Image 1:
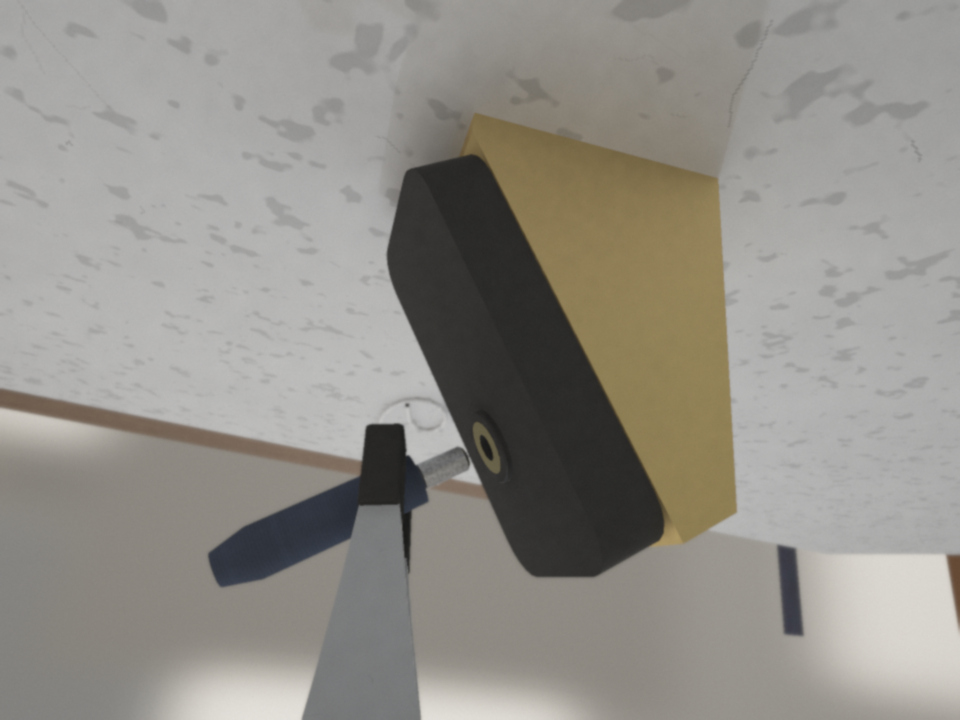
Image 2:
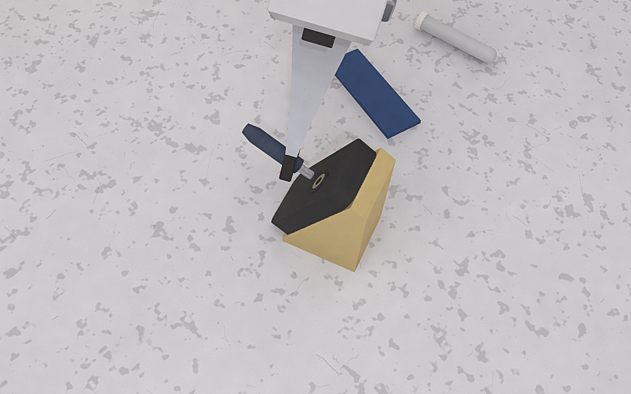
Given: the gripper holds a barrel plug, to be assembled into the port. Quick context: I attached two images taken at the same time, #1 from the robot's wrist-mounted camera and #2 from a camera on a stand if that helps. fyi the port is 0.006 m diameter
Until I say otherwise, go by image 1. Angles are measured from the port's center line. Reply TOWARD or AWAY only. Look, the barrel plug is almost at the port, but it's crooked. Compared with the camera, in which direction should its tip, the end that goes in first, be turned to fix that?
AWAY
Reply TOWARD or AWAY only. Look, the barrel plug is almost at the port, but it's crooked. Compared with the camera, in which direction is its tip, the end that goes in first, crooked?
TOWARD
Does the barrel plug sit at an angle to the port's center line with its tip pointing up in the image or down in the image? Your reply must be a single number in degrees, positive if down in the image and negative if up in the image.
-1
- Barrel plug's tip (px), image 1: [466, 456]
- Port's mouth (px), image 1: [486, 447]
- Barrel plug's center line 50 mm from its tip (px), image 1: [223, 566]
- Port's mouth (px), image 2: [318, 181]
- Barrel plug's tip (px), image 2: [312, 176]
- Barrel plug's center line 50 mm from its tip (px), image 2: [247, 129]
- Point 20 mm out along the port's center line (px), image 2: [293, 161]
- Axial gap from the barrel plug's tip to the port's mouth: 4.9 mm
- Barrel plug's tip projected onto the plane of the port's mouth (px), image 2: [318, 181]
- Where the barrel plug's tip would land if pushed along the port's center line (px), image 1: [486, 447]
